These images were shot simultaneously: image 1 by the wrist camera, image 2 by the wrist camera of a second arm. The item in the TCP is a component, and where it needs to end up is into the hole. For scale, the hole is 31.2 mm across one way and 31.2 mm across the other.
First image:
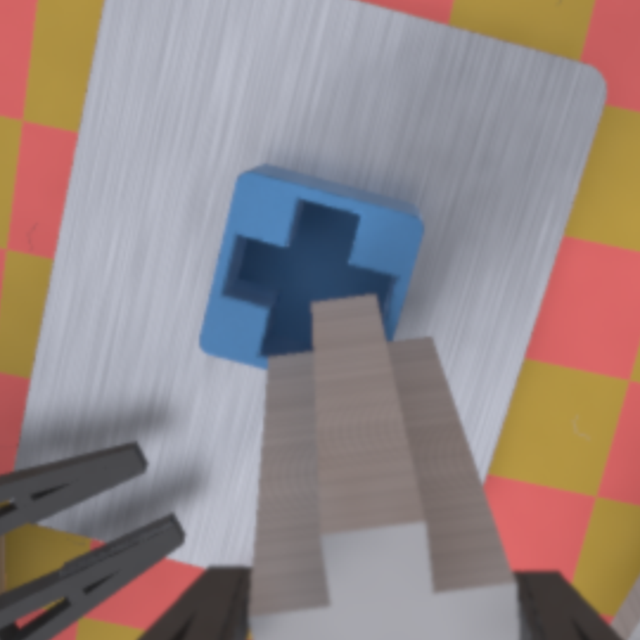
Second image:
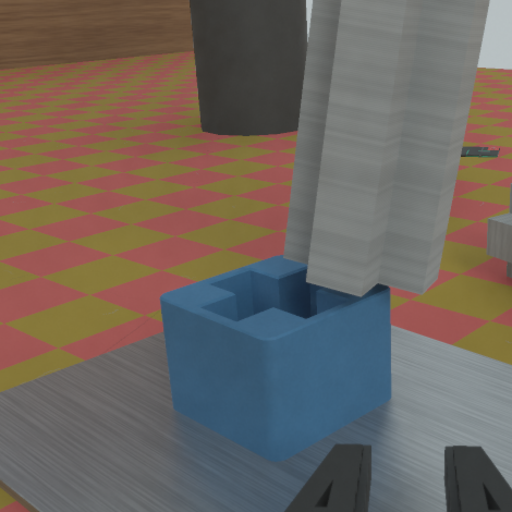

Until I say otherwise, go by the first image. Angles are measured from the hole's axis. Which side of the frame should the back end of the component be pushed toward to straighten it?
Left
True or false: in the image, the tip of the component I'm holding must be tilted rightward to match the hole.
True
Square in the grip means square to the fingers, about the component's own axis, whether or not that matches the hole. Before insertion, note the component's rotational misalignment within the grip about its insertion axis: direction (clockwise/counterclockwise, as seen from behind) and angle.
Counterclockwise, 7°
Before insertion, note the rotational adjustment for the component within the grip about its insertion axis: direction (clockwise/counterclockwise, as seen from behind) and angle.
Clockwise, 7°
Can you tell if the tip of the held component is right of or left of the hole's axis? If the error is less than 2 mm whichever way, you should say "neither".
Right
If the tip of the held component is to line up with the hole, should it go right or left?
Left
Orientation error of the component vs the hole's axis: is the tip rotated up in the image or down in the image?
Up
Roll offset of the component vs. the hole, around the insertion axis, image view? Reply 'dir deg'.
ccw 22
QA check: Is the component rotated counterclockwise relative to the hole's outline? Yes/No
Yes
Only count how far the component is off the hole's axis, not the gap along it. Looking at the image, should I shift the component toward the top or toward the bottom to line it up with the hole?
Shift it toward the top of the image.
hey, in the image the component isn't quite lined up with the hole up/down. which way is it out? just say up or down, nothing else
down
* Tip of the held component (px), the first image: [353, 375]
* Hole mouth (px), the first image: [309, 286]
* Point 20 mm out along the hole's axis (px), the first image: [300, 305]
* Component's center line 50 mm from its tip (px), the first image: [370, 508]
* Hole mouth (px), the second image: [275, 290]
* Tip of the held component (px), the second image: [360, 268]
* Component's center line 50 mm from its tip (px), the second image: [398, 23]
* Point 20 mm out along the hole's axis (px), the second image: [269, 199]
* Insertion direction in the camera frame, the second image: [0.01, 0.93, 0.36]
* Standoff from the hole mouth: 5 mm
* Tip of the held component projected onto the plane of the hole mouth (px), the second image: [361, 288]
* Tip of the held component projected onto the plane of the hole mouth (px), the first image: [354, 369]
